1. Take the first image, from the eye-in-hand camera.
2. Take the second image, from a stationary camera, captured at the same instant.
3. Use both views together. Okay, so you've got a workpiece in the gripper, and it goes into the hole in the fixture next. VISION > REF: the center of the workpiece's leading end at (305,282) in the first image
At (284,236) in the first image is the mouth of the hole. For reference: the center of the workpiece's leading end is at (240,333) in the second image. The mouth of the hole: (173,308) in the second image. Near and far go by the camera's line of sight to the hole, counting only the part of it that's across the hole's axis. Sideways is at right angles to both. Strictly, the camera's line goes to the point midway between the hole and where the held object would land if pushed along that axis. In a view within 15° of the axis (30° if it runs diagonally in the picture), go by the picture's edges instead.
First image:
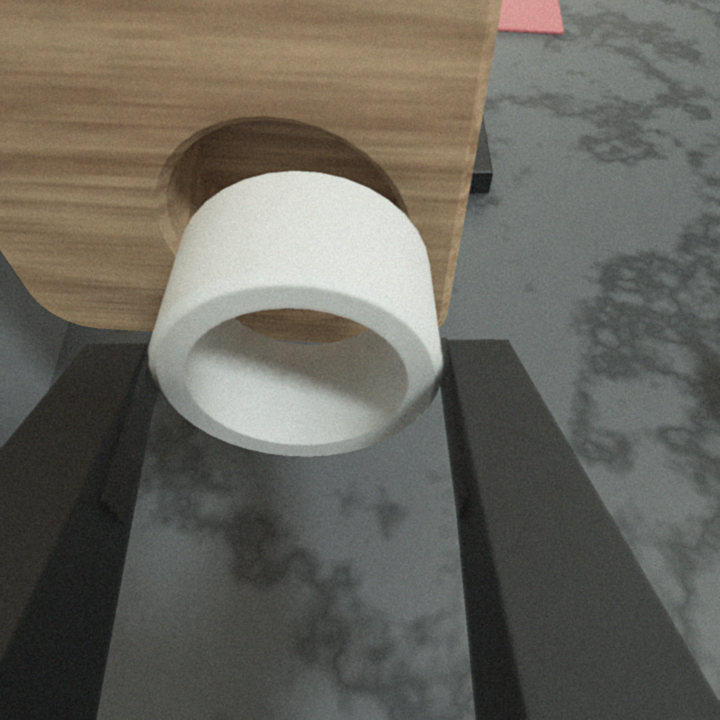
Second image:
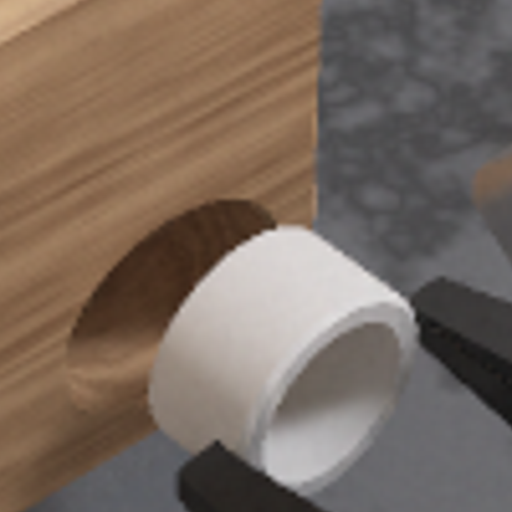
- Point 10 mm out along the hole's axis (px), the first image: (271,286)
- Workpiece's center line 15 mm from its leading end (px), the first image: (299,369)
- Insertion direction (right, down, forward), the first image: [0.09, -0.80, 0.60]
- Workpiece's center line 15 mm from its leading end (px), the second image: (319,393)
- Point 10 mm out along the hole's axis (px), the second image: (218,354)
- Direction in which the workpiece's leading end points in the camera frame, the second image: [-0.67, -0.53, 0.52]
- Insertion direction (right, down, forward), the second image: [-0.60, -0.61, 0.52]
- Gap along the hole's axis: 9.0 mm
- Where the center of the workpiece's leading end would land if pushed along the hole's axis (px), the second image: (199,293)
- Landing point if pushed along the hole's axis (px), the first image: (314,237)
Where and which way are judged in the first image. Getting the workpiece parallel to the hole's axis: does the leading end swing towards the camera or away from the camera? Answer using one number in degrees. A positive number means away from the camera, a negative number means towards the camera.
-5
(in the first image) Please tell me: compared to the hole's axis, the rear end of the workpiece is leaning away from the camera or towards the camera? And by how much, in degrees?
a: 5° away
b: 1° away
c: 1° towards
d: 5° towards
d
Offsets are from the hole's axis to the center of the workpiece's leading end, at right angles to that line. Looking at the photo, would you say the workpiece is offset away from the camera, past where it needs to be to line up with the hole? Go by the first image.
No
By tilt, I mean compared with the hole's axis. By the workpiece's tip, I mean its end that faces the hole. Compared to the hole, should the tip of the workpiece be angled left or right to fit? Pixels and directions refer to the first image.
Right.
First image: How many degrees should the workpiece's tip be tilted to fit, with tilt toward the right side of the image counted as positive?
5°
